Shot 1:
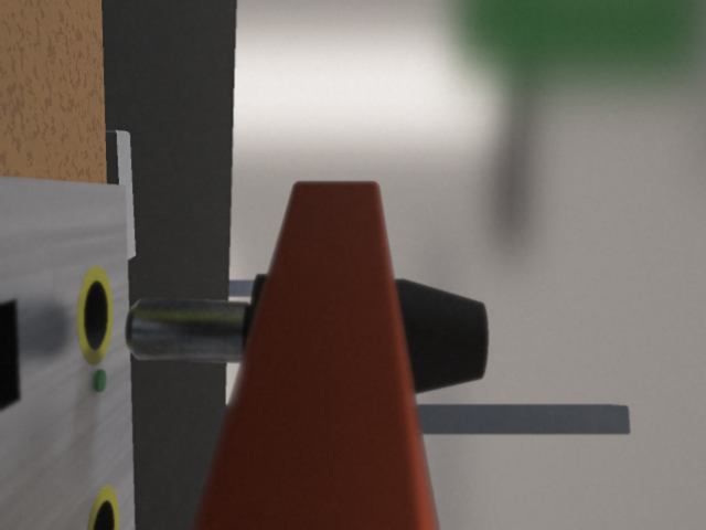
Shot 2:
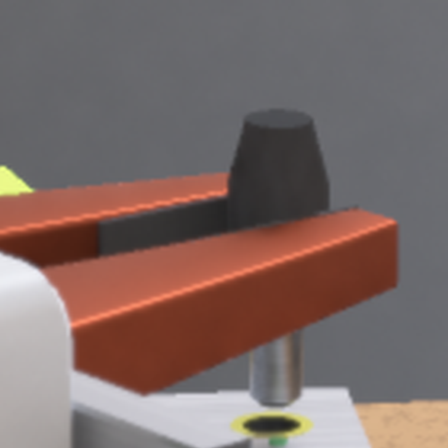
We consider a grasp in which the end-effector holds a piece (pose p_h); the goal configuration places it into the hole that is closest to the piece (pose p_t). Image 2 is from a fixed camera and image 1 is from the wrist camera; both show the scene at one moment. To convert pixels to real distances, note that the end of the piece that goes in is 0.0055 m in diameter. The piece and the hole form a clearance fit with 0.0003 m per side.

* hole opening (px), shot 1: (96, 315)
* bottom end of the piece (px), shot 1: (131, 328)
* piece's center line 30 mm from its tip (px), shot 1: (469, 340)
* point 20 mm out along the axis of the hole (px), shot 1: (322, 315)
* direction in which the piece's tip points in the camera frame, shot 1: [-1.00, -0.04, -0.01]
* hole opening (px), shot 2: (271, 425)
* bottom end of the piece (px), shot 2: (275, 401)
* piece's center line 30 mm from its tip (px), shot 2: (279, 128)
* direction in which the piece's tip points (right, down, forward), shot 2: [-0.06, 0.95, 0.31]
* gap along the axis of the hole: 3.0 mm
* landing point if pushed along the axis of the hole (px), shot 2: (275, 428)
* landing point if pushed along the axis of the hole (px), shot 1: (97, 328)

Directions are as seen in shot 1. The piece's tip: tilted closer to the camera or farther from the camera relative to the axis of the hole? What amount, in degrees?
closer, 1 deg

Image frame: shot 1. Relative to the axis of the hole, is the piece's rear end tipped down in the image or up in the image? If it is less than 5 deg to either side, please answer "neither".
neither

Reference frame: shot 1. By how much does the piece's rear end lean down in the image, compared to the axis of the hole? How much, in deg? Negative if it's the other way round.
+2

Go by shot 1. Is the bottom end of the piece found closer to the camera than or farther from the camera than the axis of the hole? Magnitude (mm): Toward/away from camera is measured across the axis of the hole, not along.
farther, 0.5 mm

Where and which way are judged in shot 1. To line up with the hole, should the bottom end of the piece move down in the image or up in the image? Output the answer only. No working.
up

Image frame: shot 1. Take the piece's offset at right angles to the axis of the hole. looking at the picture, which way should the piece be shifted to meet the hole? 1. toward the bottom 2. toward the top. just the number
2

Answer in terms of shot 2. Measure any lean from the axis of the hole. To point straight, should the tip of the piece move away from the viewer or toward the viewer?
toward

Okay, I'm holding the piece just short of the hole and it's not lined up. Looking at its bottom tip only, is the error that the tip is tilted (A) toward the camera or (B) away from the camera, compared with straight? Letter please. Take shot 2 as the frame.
B
